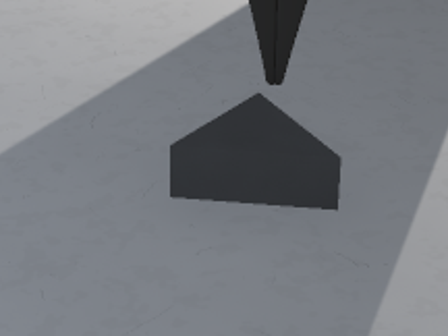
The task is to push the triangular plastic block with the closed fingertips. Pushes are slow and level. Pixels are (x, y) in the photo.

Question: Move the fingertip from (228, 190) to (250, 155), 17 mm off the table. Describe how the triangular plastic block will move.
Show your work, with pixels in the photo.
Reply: In the photo, it goes mostly up.
The center of mass is at (255, 156). Projected to the push's height, it's at (255, 145).
The push's line passes through the center of mass.
Pushing up, through the center of mass, slides it with almost no turn.
Answer: It slides along with almost no turn.
